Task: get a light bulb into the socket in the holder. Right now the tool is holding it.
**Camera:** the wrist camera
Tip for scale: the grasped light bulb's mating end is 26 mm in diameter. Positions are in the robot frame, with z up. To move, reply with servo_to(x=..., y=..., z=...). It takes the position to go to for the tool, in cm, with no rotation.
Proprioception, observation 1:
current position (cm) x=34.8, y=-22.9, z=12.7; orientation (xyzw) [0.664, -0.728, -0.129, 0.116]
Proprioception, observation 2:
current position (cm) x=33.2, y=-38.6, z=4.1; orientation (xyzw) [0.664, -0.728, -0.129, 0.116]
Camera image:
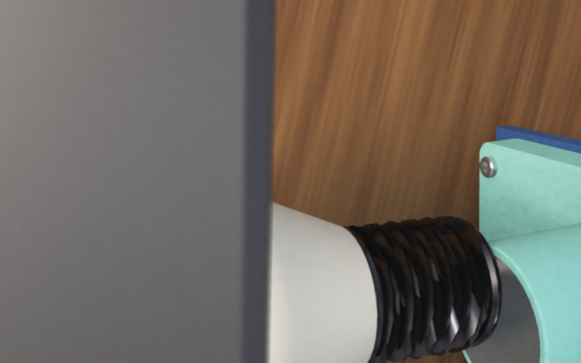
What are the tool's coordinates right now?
x=33.2, y=-38.6, z=4.1

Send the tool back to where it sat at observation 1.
servo_to(x=34.8, y=-22.9, z=12.7)

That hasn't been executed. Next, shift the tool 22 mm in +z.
servo_to(x=33.2, y=-38.6, z=6.3)
